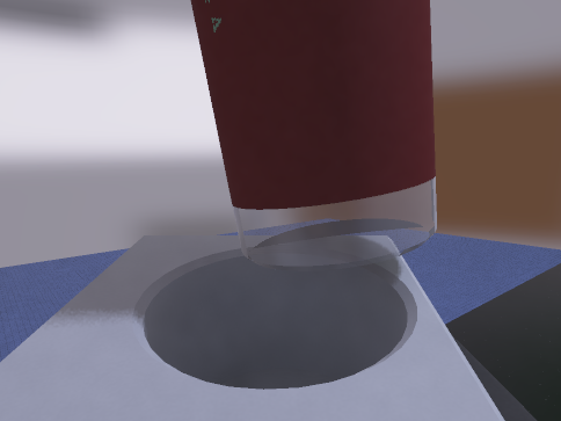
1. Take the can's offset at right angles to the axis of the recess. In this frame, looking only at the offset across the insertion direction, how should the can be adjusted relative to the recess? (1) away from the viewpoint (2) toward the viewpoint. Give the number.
2
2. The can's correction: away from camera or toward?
Toward the camera.
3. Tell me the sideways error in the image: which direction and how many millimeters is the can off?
Right, 16 mm
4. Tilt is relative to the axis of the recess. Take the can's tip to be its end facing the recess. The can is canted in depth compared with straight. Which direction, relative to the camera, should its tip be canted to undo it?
Away from the camera
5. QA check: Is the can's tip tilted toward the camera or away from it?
The tip is tilted 5° toward the camera.
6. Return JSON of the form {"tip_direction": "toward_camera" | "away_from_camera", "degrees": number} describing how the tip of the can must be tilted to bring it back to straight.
{"tip_direction": "away_from_camera", "degrees": 5}
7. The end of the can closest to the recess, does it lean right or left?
It leans right.
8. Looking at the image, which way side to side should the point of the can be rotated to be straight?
Left
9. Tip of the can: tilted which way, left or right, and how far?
9° to the right
